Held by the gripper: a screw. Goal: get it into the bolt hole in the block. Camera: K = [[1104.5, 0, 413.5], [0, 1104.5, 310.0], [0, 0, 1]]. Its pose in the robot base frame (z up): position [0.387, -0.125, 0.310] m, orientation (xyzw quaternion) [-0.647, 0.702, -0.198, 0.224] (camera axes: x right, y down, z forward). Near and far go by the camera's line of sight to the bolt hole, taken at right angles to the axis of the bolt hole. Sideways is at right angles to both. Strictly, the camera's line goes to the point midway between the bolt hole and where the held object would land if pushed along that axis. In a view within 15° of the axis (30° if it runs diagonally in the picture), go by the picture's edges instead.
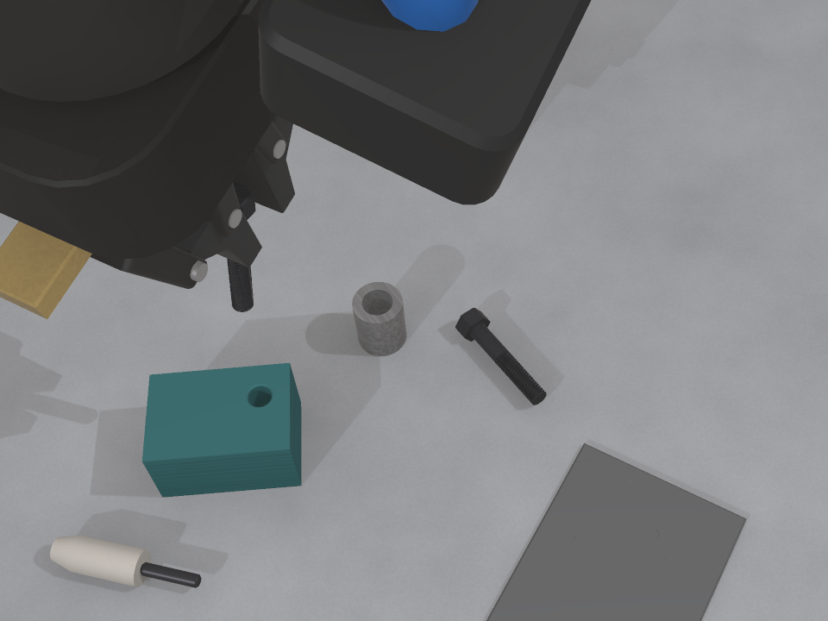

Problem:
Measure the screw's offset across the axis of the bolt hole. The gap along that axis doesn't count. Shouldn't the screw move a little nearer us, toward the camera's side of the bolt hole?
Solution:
Yes
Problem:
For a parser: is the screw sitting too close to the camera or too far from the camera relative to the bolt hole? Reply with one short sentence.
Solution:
It is too far from the camera.
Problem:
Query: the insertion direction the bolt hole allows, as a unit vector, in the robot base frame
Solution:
[0.00, 0.00, -1.00]
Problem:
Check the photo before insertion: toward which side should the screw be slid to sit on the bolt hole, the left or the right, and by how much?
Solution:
The left, 3.7 mm
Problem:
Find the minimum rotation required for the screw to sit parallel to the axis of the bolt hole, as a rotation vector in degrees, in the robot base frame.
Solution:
[-6, -10, 0]
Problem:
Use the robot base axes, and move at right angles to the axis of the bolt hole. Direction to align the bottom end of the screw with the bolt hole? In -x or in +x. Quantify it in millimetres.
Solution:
2.9 mm -x
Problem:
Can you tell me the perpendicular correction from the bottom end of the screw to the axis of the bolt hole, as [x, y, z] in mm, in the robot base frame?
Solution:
[-2.9, 3.0, 0.0]
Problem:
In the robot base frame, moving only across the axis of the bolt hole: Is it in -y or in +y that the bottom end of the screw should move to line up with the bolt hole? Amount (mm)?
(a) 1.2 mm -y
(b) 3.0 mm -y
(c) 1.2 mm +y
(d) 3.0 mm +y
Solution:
d
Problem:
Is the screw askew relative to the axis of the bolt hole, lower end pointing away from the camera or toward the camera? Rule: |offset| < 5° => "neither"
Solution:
Toward
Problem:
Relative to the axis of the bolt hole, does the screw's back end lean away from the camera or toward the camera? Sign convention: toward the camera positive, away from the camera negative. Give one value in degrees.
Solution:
-8.1
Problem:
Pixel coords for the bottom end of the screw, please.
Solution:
(242, 305)
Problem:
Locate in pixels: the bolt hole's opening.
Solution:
(259, 395)
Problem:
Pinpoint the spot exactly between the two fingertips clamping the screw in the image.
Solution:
(243, 217)
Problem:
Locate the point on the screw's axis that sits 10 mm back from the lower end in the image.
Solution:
(240, 278)
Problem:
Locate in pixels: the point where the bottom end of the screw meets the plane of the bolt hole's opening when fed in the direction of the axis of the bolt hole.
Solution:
(269, 386)
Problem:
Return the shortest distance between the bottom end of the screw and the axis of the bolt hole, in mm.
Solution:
4.2
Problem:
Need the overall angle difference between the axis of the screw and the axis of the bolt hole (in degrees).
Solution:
12.0
